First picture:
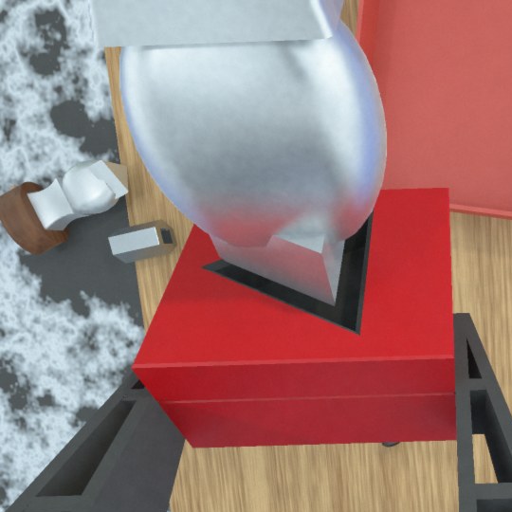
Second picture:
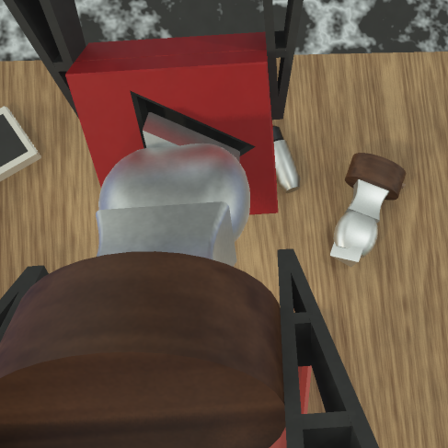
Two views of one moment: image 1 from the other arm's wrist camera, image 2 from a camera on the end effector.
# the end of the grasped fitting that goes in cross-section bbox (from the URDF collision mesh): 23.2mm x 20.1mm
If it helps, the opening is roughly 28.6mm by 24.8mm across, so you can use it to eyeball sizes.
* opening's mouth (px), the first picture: (311, 263)
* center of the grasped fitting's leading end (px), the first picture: (303, 258)
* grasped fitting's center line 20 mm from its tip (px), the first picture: (269, 146)
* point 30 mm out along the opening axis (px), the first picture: (259, 80)
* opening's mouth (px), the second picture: (182, 151)
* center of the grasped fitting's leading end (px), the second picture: (186, 153)
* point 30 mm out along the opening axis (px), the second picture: (167, 217)
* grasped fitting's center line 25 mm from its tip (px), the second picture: (175, 207)
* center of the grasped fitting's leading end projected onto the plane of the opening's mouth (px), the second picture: (186, 151)
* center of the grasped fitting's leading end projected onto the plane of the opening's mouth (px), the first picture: (304, 263)
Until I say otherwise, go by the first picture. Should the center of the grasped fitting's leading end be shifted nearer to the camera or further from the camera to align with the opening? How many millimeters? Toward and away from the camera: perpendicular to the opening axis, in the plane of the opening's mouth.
0.4 mm nearer
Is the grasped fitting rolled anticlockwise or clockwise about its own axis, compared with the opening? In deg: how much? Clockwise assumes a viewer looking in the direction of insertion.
0.0°
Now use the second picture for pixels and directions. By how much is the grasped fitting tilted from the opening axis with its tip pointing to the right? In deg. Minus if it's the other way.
-0.2
